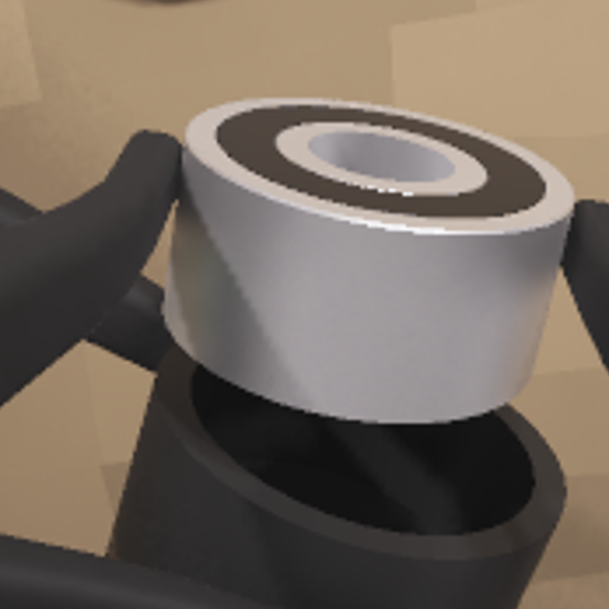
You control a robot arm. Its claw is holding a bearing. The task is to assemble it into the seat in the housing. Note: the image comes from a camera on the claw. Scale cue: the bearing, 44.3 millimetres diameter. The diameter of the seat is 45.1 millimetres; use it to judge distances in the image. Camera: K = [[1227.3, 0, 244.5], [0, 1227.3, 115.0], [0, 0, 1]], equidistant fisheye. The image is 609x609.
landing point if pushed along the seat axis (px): [316, 423]
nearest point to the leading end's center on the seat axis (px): [400, 330]
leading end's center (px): [350, 326]
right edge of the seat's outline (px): [534, 481]
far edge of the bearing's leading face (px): [375, 261]
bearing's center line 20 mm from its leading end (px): [379, 167]
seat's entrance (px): [365, 425]

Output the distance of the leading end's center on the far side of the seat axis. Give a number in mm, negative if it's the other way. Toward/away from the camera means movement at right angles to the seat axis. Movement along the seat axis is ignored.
-3.6

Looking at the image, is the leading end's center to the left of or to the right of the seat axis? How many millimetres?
left, 5.8 mm

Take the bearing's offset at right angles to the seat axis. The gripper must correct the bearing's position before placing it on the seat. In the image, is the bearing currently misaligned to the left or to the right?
To the left

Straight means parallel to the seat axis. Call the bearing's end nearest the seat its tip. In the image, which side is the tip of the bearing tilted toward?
Right

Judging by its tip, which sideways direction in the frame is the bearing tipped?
Right
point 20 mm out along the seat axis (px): [416, 284]
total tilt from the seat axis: 7°
